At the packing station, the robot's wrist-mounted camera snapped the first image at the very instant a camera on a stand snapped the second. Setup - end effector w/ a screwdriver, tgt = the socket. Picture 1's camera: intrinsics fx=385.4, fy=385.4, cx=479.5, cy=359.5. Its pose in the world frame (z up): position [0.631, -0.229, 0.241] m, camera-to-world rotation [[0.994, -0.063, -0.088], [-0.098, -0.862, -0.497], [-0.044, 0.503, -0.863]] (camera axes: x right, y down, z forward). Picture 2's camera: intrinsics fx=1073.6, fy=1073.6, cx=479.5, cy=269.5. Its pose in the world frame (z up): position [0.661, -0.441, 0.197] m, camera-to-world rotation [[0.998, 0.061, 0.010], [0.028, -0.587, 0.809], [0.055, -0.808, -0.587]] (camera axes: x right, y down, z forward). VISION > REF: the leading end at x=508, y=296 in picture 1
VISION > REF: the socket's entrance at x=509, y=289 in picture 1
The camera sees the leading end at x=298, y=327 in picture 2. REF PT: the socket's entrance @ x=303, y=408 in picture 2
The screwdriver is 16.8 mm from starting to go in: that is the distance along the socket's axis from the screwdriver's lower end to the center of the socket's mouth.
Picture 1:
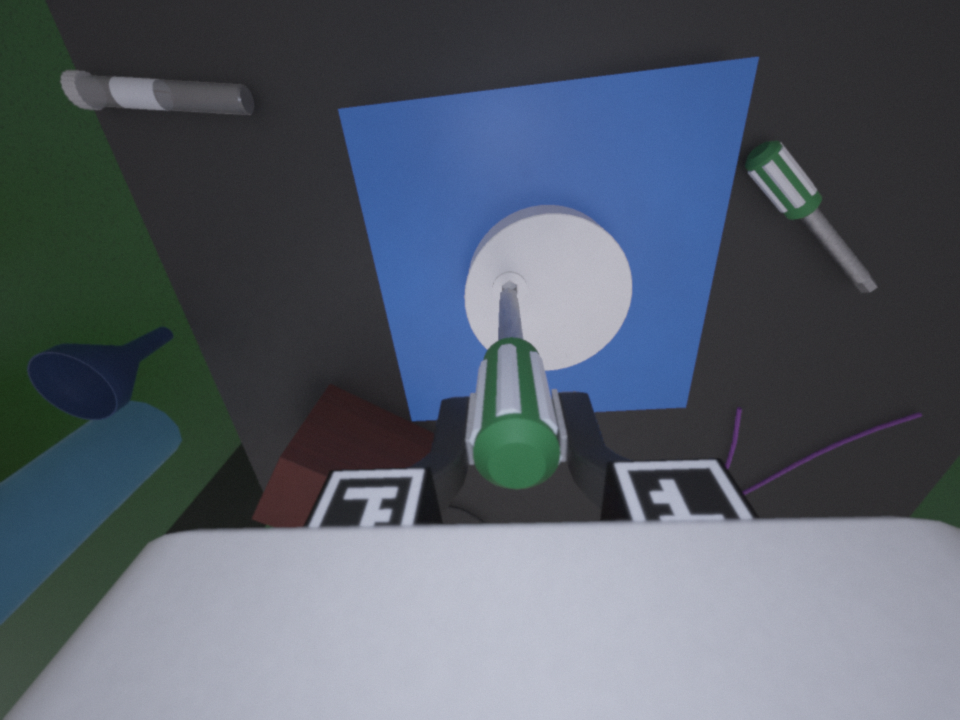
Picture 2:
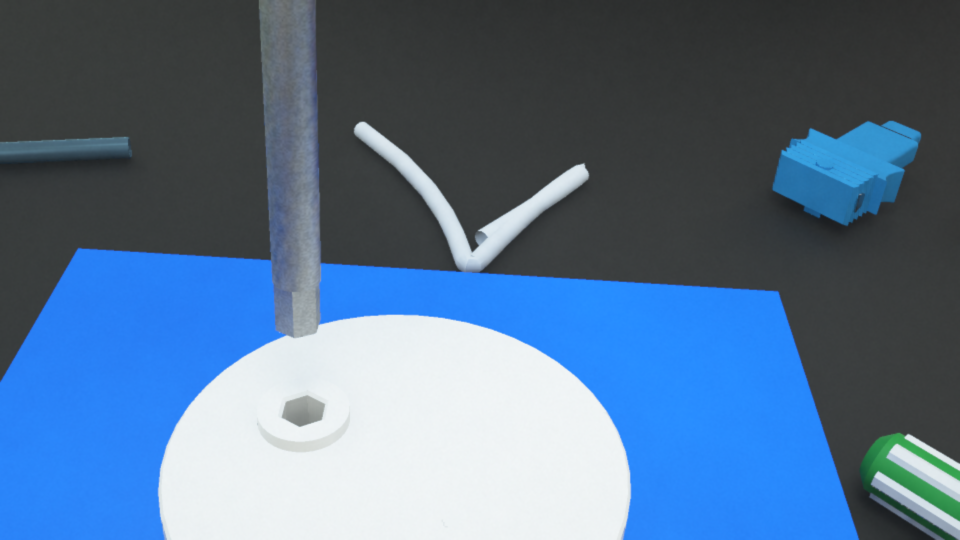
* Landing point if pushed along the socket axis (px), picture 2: x=302, y=396

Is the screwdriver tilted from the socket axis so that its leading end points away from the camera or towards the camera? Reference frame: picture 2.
Towards

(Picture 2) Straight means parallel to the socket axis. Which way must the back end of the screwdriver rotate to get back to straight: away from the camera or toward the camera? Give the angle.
Toward the camera, 5.6°
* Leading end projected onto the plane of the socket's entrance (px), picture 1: x=507, y=283
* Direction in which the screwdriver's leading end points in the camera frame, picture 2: [-0.06, 0.86, 0.50]

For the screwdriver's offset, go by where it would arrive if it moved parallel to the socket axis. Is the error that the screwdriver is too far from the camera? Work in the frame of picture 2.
Yes

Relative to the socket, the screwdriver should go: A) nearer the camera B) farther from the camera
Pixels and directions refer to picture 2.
A

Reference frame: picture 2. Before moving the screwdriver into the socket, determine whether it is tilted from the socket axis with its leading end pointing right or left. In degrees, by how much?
Left, 1.1°
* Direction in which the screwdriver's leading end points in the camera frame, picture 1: [0.05, -0.42, 0.91]
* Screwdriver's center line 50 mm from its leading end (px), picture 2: x=289, y=58
